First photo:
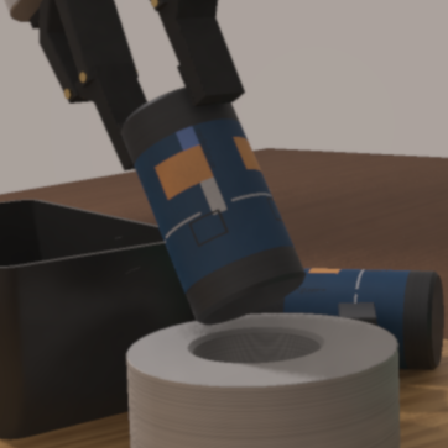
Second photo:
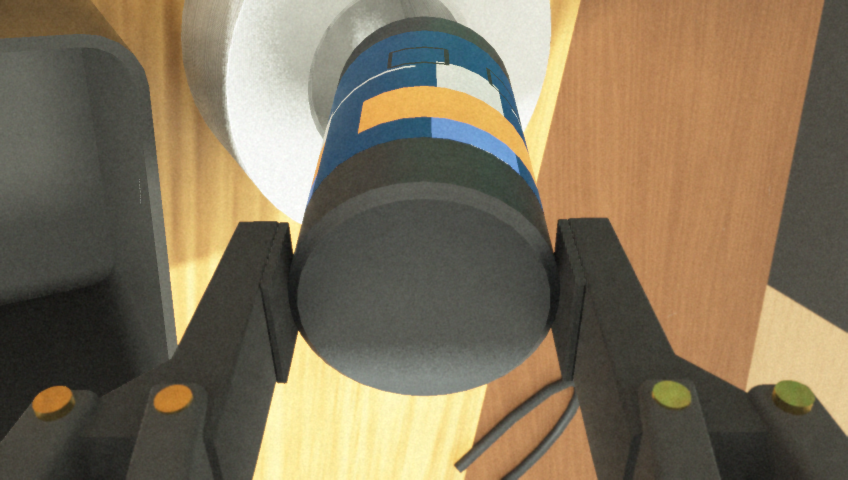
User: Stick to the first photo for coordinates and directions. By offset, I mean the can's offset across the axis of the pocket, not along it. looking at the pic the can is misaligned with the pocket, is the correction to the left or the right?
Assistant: to the right

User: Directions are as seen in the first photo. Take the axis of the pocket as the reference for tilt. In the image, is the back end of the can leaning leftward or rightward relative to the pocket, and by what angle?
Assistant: Leftward, 20°

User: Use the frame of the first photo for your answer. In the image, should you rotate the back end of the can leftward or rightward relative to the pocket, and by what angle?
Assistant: Rightward, 20°

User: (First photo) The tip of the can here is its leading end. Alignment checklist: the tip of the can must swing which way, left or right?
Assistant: left

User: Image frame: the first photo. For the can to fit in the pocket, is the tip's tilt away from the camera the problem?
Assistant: No

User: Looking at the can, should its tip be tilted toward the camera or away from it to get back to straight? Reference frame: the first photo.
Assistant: away

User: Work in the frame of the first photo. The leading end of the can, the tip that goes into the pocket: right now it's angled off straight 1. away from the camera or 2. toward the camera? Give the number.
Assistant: 2
